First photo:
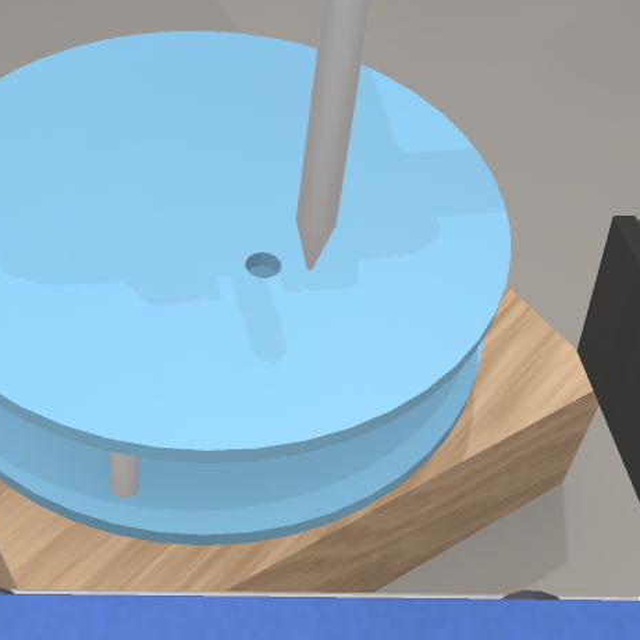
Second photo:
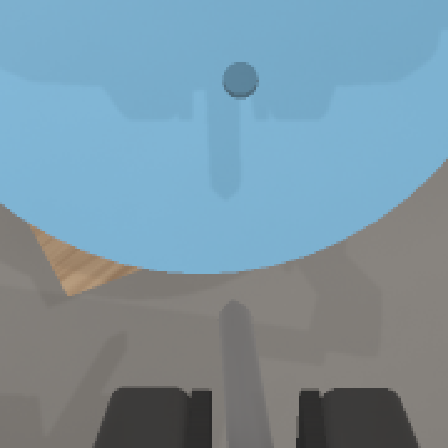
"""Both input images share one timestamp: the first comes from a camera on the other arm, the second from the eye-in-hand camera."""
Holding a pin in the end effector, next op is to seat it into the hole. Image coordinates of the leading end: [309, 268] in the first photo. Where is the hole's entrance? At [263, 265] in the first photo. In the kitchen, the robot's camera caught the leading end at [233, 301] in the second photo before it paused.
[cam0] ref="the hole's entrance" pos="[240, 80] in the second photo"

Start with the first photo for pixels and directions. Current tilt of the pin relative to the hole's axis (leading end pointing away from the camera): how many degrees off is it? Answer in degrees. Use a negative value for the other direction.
-7
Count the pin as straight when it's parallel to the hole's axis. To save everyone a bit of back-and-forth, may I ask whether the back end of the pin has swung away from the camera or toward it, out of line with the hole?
Away
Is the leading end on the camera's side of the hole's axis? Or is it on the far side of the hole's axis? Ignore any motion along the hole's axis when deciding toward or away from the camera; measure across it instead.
Camera's side
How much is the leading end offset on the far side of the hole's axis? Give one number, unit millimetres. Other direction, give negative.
-30.1
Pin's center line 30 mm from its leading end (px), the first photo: [335, 86]
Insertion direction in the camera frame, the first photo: [-0.03, 0.73, 0.68]
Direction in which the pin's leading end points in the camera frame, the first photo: [-0.05, 0.80, 0.59]
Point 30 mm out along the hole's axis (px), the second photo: [242, 125]
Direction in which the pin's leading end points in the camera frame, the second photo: [-0.03, -0.44, 0.90]
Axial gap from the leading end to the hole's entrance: 30.7 mm
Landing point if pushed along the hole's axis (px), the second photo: [232, 234]
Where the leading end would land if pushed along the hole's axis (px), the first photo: [291, 398]
